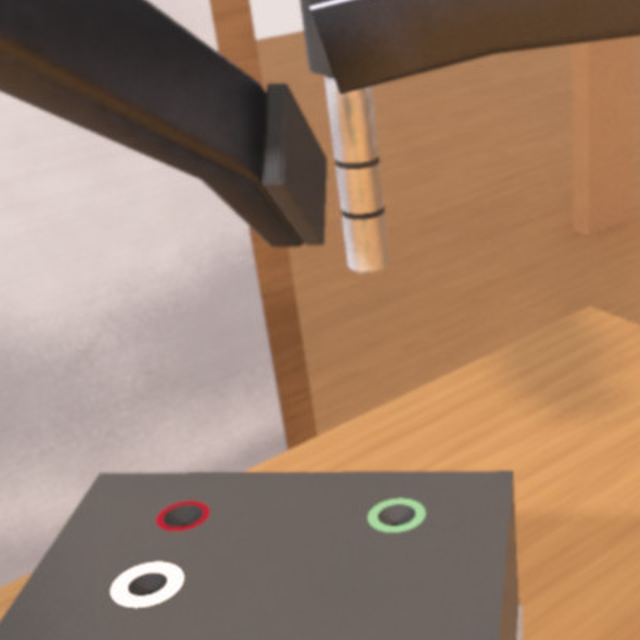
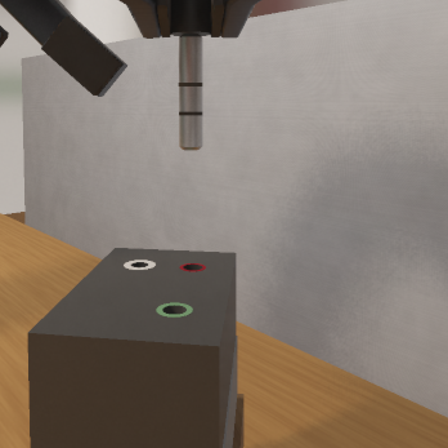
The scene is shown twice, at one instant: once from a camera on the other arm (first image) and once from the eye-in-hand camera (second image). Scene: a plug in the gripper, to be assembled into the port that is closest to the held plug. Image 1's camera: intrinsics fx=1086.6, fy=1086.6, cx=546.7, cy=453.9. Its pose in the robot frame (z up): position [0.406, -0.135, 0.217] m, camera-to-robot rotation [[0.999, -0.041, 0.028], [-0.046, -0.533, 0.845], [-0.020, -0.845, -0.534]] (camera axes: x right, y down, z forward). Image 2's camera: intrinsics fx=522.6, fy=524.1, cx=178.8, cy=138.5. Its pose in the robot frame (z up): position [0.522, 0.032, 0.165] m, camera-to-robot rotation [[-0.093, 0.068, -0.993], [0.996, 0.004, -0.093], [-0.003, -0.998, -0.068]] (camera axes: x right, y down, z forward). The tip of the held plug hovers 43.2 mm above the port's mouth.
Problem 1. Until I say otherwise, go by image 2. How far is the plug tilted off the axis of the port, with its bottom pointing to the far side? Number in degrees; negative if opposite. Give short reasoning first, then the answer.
If it were straight, the plug would be seen about 85° from end-on
It's seen about 85° from end-on
Its back end leans 85 - 85 = 0°
So: 0
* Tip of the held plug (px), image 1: (369, 269)
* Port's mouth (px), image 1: (396, 515)
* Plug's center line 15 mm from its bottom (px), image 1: (358, 172)
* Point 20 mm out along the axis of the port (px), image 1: (385, 414)
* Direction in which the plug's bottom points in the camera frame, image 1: [0.02, 0.85, 0.53]
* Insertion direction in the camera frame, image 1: [0.02, 0.85, 0.53]
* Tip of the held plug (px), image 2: (190, 149)
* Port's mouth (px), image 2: (174, 309)
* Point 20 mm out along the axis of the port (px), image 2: (174, 236)
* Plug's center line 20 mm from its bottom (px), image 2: (190, 73)
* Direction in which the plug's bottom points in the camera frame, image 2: [0.00, 1.00, 0.07]
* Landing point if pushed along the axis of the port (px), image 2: (191, 309)
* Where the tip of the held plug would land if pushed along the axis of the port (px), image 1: (396, 500)
